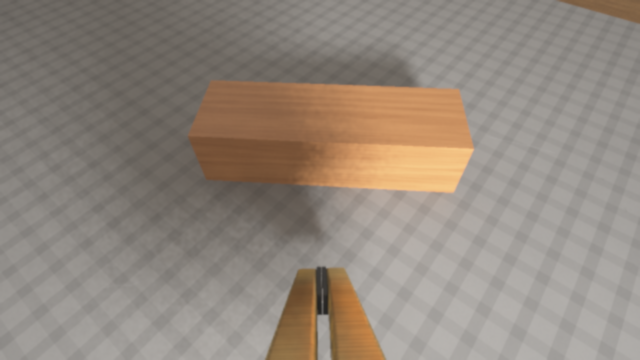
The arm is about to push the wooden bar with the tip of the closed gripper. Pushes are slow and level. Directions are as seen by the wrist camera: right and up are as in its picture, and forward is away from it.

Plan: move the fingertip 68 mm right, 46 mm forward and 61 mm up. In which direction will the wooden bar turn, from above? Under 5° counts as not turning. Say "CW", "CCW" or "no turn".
CCW
